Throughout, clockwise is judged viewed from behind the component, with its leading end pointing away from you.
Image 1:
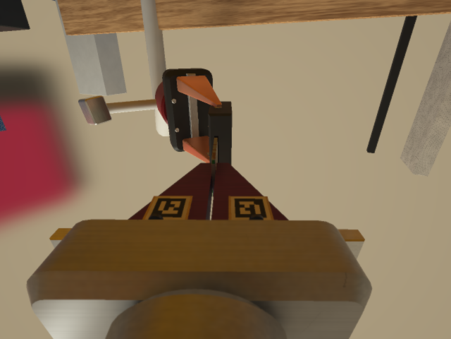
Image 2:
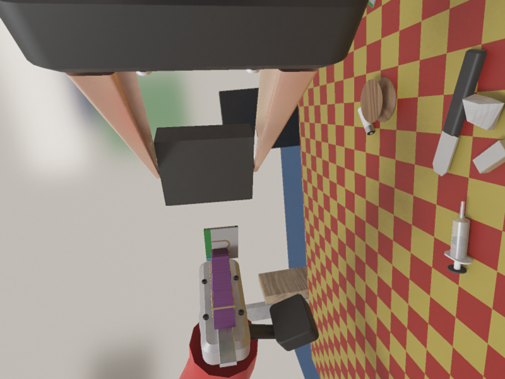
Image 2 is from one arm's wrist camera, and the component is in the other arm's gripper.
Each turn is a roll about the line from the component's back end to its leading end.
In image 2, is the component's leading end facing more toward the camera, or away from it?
toward
